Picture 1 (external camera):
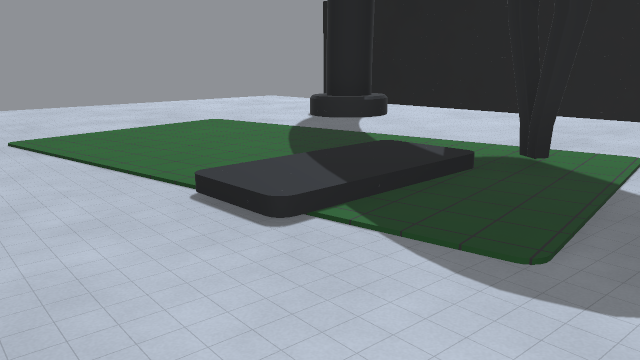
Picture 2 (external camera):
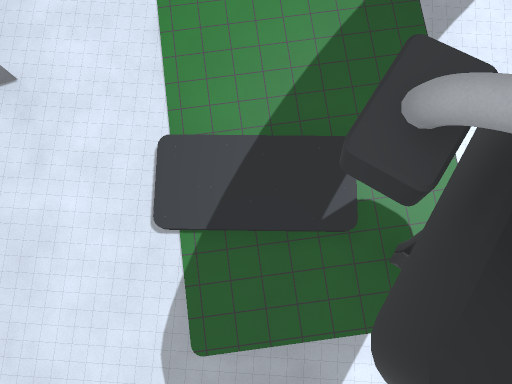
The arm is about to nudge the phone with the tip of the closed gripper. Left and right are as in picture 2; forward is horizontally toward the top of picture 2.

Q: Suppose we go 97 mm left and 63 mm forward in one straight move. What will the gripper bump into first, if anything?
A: The phone
